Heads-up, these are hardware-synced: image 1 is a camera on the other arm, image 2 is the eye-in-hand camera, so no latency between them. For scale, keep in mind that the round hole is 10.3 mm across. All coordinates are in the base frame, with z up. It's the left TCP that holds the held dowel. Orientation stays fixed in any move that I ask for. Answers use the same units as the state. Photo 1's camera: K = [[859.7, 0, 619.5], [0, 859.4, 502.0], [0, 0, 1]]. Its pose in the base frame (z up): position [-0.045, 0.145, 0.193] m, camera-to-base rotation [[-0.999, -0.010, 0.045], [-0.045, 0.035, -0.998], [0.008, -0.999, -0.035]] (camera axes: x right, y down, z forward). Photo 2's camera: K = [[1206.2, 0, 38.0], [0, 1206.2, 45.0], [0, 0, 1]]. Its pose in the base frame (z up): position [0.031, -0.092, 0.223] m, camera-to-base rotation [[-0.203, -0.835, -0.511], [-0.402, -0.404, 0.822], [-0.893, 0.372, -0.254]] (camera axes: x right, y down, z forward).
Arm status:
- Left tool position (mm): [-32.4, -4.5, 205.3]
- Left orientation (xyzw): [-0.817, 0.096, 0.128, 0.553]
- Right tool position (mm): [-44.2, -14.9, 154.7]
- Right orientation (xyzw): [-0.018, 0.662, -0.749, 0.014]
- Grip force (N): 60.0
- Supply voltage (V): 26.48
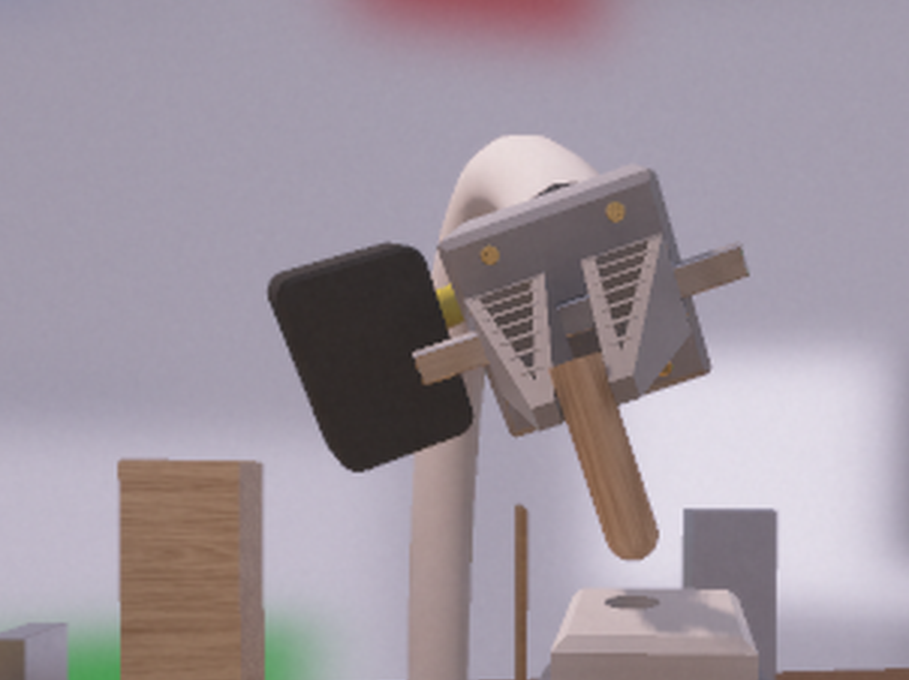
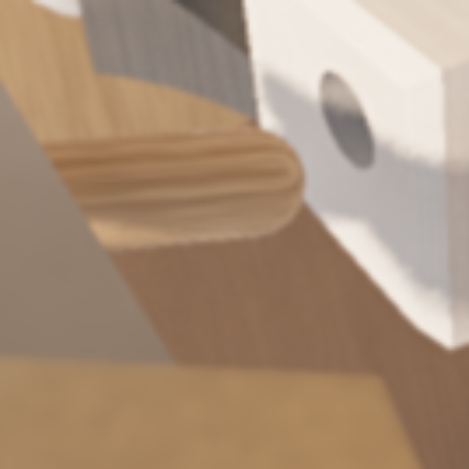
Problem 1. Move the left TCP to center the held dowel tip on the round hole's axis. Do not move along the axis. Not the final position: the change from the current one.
[1.4, 3.5, -0.4]
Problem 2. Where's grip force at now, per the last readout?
60.0 N
